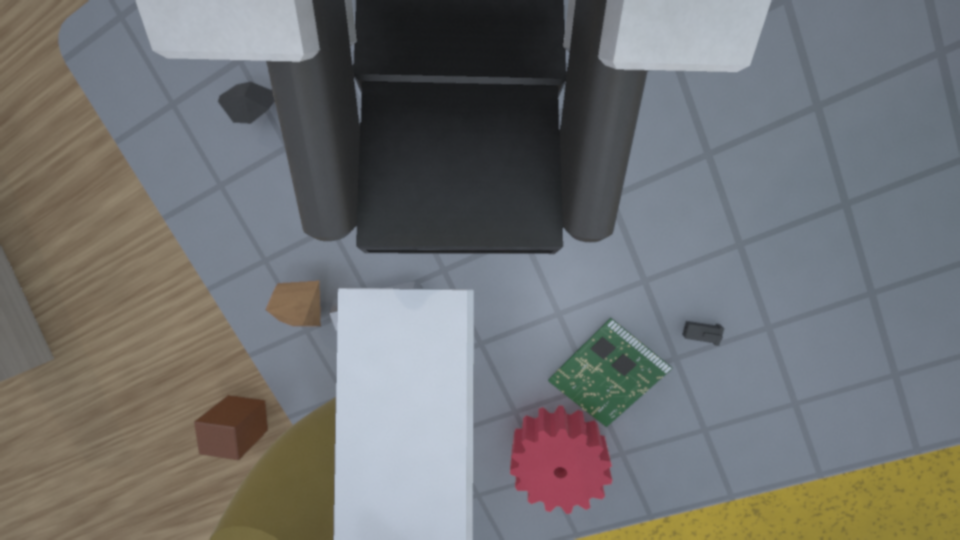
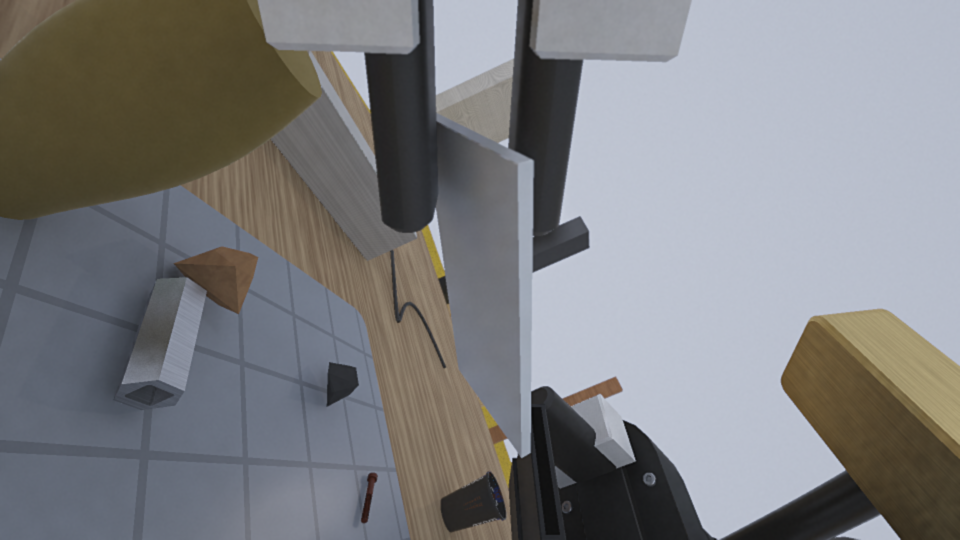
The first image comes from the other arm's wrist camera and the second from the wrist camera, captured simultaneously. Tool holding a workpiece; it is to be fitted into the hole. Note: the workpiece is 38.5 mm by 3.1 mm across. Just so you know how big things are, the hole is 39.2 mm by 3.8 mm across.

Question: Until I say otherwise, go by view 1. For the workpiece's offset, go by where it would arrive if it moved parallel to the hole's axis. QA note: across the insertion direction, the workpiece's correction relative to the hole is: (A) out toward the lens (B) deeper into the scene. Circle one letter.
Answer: A
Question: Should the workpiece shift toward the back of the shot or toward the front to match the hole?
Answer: Toward the front
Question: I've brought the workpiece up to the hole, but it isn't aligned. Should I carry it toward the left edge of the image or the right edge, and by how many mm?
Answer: The right edge, 13.3 mm
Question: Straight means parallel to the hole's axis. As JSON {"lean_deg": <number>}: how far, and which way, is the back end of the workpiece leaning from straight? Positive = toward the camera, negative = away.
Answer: {"lean_deg": -5}
